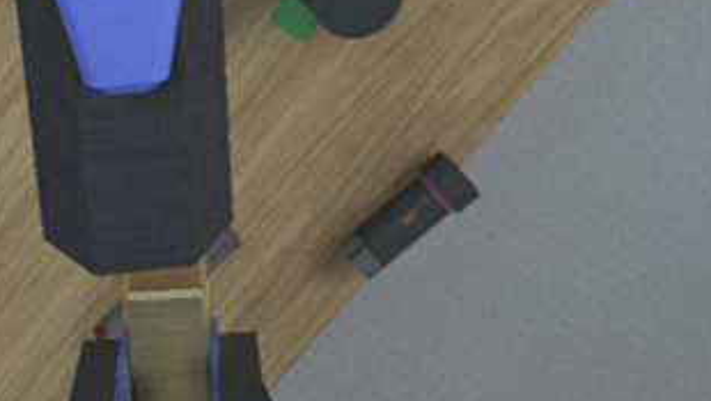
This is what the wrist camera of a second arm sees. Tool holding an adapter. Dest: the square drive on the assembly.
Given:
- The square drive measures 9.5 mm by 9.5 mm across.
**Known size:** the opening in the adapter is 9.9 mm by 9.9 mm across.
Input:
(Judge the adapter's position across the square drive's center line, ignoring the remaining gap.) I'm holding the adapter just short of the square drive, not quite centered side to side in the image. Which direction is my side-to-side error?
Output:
Leftward.

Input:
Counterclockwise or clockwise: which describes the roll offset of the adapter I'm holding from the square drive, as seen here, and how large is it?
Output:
Counterclockwise, 6°.

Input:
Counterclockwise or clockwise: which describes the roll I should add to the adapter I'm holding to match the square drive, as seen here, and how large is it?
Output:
Clockwise, 6°.

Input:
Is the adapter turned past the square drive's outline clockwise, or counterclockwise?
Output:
counterclockwise

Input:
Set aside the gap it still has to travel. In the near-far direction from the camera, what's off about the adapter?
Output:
It's too near the camera.

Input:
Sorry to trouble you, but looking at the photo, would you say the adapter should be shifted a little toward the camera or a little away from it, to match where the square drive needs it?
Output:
away
